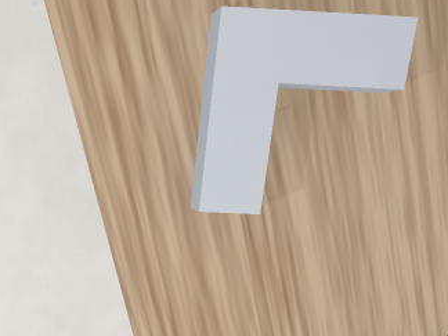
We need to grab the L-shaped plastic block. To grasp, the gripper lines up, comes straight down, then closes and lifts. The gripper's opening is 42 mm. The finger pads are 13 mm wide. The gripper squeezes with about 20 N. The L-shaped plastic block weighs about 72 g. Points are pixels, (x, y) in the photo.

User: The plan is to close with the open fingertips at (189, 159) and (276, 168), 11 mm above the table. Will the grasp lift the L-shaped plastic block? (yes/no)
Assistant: yes
